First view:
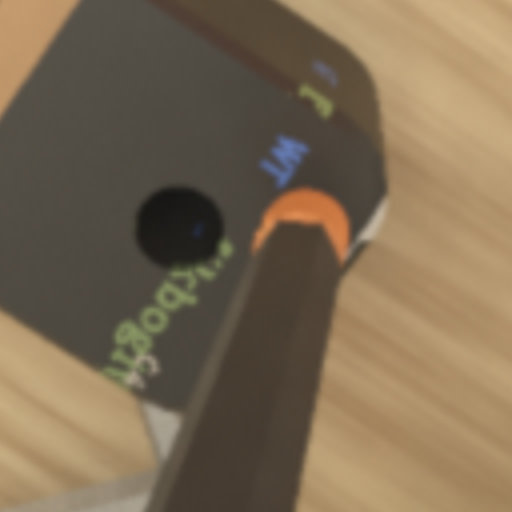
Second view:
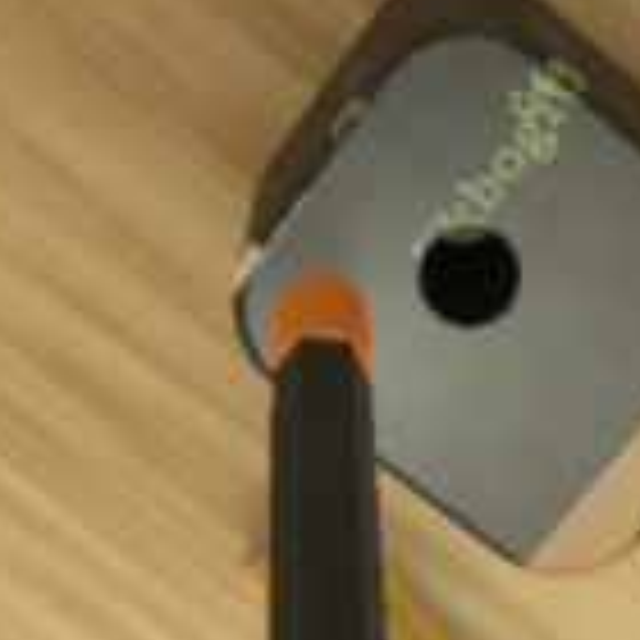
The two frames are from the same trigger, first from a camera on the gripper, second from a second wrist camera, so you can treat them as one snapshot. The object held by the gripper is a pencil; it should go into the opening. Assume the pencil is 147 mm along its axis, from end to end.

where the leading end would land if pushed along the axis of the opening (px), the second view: (322, 292)
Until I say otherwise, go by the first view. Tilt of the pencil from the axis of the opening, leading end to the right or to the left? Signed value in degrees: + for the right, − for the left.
4
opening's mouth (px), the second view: (469, 276)
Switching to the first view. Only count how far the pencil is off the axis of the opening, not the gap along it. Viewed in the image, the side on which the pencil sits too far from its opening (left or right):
Right
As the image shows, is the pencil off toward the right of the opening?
Yes
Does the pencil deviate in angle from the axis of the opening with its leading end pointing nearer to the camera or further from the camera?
further
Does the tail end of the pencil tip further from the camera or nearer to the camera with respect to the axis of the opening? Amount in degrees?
7° nearer
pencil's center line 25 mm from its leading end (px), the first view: (290, 283)
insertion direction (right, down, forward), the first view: [0.01, -0.23, 0.97]
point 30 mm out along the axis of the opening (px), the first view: (155, 328)
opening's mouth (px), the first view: (179, 228)
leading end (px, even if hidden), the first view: (306, 230)
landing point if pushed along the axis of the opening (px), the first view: (307, 209)
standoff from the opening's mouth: 8 mm
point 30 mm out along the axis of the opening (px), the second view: (475, 368)
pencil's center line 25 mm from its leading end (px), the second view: (322, 429)
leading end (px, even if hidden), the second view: (320, 314)
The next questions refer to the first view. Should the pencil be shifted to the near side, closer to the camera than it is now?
No
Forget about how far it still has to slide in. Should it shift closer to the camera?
No
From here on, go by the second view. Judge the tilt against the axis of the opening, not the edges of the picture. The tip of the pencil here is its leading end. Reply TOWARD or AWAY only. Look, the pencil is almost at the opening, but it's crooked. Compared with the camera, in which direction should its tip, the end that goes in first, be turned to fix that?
AWAY
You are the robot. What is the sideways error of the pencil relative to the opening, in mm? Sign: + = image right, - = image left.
-15 mm
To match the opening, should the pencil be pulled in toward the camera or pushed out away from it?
Pulled in
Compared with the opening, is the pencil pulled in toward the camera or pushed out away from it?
Pushed out
